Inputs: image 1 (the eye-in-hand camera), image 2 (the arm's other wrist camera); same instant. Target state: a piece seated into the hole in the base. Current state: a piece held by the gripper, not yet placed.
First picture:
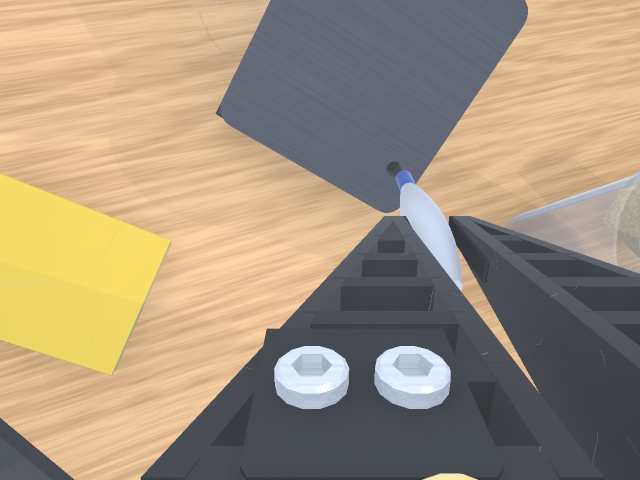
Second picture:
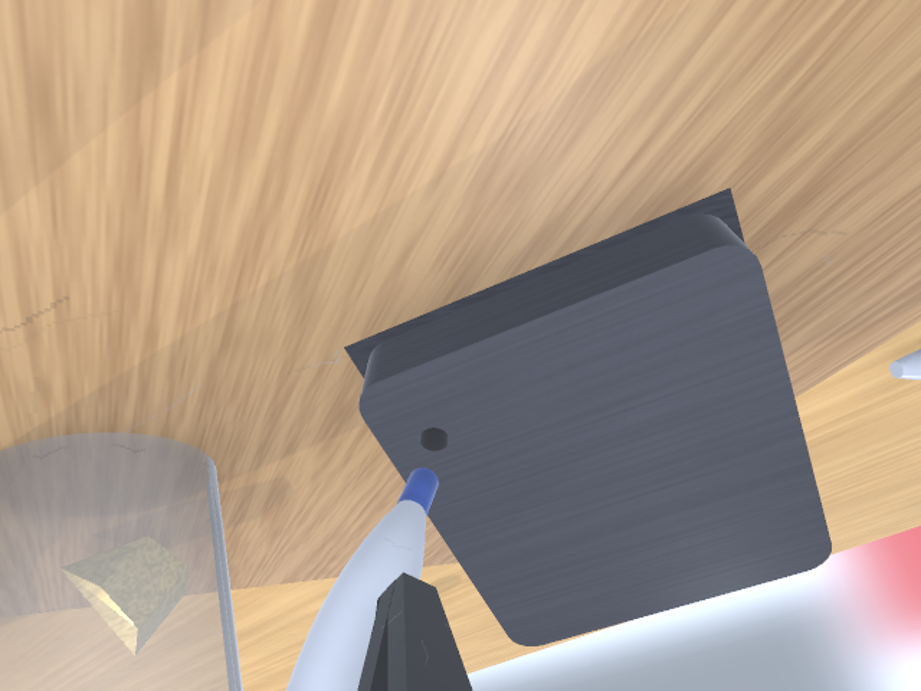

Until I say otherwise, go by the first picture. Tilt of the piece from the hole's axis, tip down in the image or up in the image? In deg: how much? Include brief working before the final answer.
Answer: Tip at [403, 177]
30 mm back along its center line: [431, 240]
If it were straight, that would be at [427, 212]
The difference has a component of 29.3 px down in the image
At about 4.5 px/mm, that's 29.3 / 4.5 = 6.5 mm
Its rear end leans asin(6.5 / 30) = 13° that way, so its tip points up in the image
Answer: Up, 13 degrees
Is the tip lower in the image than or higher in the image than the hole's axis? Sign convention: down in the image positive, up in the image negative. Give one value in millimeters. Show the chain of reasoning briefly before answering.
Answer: Tip at [403, 177], hole at [394, 169]
Gap along the axis ≈ 7.8 mm
Pushed straight in, it lands at [398, 170]
Its miss has a component of 1.4 px down in the image
Scale that way ≈ 3.5 px/mm
Offset = 1.4 / 3.5 = 0.4 mm
Answer: 0.4
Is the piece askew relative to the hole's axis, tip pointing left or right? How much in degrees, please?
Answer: Left, 3 degrees
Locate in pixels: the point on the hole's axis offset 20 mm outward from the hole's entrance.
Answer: [406, 187]
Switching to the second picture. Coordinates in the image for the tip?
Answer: [424, 479]
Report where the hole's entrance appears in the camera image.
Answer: [434, 439]
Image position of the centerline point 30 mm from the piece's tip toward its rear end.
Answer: [346, 661]
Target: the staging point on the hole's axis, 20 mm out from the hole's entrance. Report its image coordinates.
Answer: [427, 542]
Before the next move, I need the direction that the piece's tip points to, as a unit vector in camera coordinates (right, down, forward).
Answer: [0.21, -0.42, 0.88]
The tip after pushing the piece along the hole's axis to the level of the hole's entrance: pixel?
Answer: [427, 444]
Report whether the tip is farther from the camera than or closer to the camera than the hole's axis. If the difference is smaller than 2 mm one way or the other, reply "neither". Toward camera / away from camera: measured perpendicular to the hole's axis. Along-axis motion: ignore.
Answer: neither
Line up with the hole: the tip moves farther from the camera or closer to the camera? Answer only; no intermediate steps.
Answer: Closer
